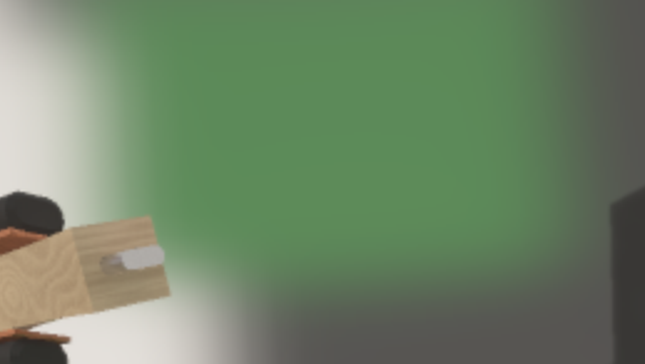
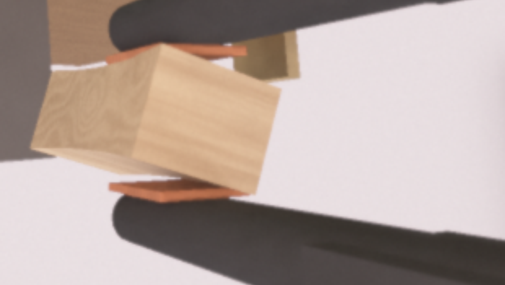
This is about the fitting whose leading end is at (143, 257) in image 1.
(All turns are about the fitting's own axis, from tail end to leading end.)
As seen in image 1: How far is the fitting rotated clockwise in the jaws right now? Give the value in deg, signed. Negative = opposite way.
-17.7
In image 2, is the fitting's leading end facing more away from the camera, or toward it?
away
